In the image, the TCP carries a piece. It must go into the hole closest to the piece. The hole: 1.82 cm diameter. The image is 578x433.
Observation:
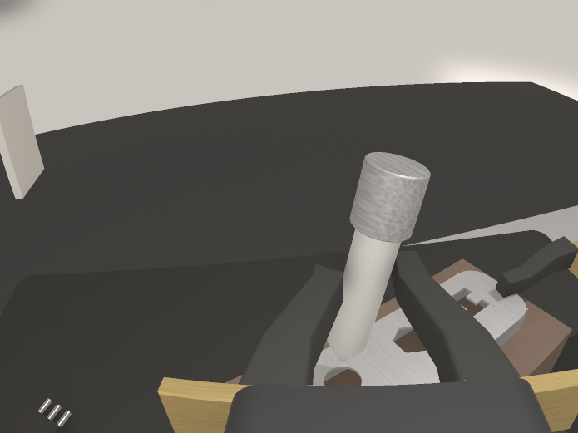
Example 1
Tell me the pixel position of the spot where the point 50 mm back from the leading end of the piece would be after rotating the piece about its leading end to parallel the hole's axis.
(341, 274)
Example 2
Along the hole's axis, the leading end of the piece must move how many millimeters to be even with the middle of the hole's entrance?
16.5 mm
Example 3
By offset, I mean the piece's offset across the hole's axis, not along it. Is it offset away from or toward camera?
Away
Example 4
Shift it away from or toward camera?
Toward
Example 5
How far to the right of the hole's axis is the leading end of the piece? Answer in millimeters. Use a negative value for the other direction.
-0.6
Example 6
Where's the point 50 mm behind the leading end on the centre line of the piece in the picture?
(368, 269)
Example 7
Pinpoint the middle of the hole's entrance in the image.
(342, 380)
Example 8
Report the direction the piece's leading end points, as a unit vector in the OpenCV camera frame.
[-0.21, 0.89, 0.41]
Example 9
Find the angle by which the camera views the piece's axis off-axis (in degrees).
46°
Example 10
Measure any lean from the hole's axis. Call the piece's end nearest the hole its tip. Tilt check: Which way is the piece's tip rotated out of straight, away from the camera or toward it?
The tip is rotated 5° toward the camera.
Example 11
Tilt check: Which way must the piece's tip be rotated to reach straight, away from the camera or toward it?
The tip must be rotated 5° away from the camera.
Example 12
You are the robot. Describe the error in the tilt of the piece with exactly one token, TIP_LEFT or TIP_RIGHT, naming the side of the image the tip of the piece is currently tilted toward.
TIP_LEFT
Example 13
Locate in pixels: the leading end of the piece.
(341, 357)
